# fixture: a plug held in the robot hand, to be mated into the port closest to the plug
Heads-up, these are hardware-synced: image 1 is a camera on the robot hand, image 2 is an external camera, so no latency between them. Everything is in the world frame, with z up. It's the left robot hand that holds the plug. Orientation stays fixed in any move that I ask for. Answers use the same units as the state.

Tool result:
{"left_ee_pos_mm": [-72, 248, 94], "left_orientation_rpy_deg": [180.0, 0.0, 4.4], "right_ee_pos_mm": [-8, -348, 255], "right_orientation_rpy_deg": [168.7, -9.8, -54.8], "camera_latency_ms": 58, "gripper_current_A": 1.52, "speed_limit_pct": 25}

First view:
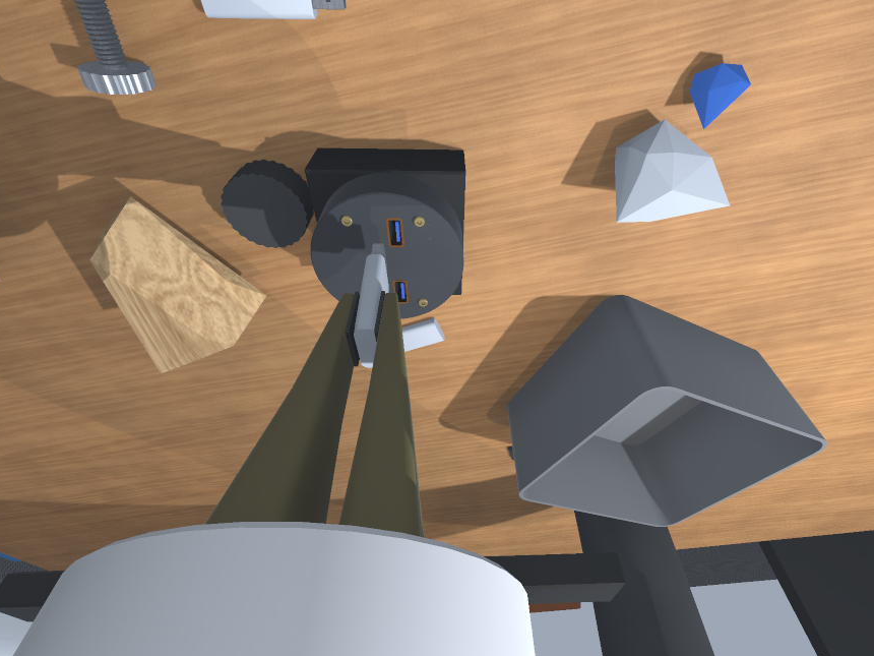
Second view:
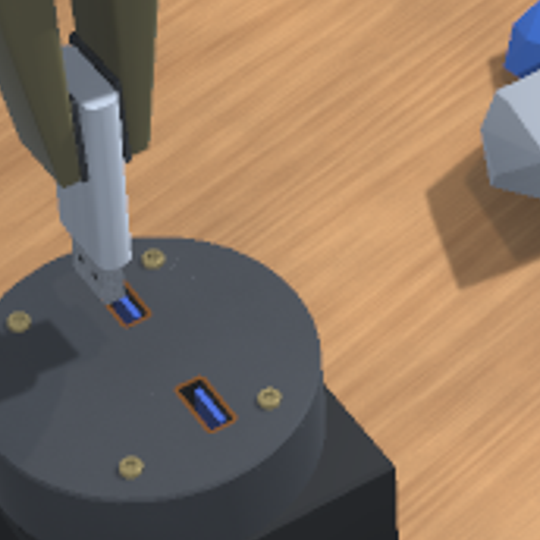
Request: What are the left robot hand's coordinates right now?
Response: [-72, 248, 94]
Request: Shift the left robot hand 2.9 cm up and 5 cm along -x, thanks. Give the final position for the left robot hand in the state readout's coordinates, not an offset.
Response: [-122, 248, 123]
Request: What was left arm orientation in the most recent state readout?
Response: [180.0, 0.0, 4.4]
